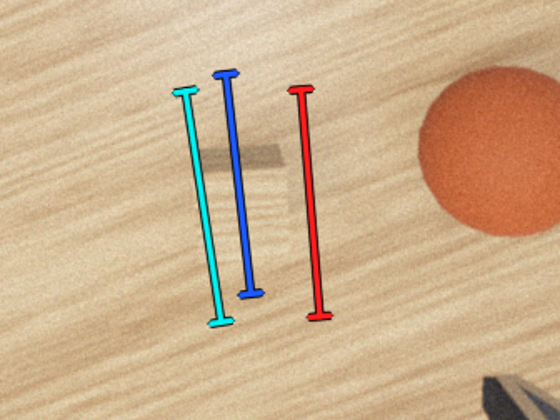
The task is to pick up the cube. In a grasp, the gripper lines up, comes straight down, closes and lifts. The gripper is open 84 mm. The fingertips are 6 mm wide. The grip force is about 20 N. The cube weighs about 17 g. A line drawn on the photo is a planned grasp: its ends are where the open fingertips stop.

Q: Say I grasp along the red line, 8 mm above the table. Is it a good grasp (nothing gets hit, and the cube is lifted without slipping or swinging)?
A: No
